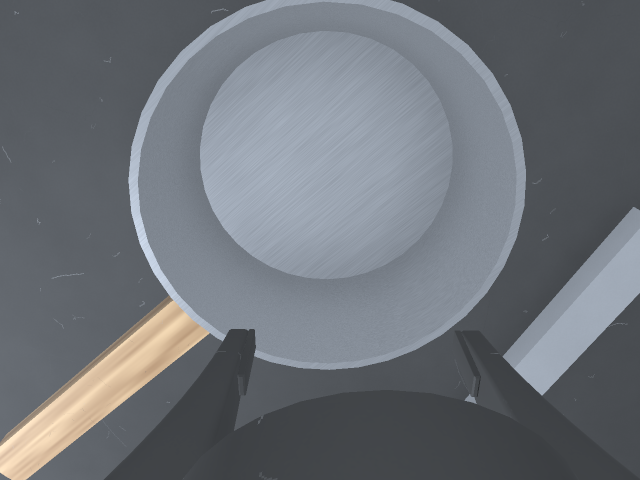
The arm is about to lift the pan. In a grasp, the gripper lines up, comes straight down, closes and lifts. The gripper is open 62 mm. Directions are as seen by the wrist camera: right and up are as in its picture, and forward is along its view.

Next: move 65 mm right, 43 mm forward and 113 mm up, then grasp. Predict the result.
A finger hits the pan on the way in.

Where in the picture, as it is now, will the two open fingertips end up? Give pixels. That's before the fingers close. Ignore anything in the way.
[430, 35] and [585, 36]

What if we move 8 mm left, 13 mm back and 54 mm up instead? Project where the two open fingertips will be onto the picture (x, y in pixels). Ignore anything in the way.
[221, 158] and [437, 159]

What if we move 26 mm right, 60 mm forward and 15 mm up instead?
[332, 275] and [474, 276]

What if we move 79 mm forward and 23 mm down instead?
[277, 353] and [408, 353]

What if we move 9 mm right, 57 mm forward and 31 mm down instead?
[294, 384] and [439, 384]
